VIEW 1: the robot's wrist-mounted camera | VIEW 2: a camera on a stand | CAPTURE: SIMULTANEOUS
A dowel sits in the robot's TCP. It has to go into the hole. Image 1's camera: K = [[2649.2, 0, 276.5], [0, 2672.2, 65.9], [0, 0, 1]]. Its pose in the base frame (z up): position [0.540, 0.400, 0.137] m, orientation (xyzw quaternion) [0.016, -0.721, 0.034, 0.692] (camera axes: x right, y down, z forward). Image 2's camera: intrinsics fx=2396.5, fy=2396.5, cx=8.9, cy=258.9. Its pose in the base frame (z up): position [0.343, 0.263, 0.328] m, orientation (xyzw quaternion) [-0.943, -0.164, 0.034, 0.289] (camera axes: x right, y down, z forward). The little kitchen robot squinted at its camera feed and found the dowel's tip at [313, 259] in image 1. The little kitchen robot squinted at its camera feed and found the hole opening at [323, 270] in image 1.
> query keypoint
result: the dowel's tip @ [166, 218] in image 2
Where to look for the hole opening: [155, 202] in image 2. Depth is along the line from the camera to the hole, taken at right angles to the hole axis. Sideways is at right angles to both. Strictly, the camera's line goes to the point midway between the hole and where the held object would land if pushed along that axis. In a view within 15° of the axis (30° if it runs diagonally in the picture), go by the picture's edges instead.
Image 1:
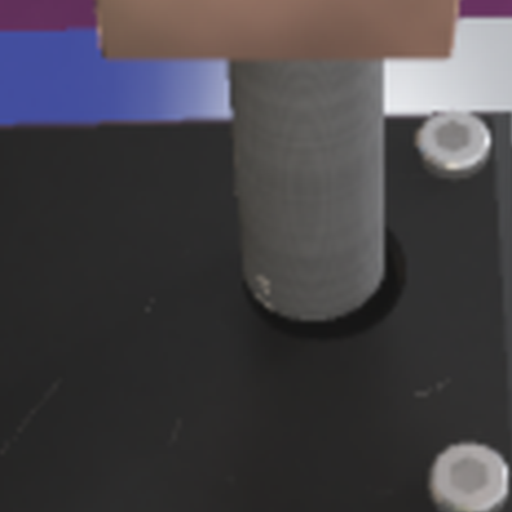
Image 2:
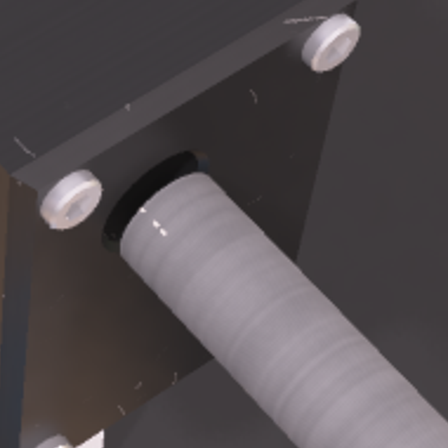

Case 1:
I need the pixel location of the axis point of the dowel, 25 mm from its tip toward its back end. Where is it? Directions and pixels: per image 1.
[306, 73]

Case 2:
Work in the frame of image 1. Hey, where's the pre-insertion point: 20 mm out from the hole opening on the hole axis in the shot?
[315, 127]

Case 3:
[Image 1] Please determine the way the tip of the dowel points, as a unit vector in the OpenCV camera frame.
[0.03, 0.62, 0.78]

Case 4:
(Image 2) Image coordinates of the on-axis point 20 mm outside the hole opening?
[285, 339]

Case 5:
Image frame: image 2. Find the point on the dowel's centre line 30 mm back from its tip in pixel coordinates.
[364, 427]

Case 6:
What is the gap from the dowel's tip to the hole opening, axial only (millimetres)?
1.7 mm

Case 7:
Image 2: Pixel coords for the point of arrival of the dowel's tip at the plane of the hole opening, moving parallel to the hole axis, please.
[155, 206]

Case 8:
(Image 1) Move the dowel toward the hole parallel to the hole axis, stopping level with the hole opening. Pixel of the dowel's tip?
[314, 271]

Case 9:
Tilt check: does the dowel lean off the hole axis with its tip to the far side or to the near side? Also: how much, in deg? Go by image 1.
Near side, 0.3°

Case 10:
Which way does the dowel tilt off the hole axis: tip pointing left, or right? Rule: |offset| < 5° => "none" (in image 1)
none

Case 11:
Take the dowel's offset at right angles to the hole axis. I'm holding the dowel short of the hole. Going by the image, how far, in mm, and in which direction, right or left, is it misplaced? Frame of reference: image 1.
0.8 mm, left

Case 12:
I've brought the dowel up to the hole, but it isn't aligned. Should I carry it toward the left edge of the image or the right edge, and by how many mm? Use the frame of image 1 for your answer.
The right edge, 0.8 mm
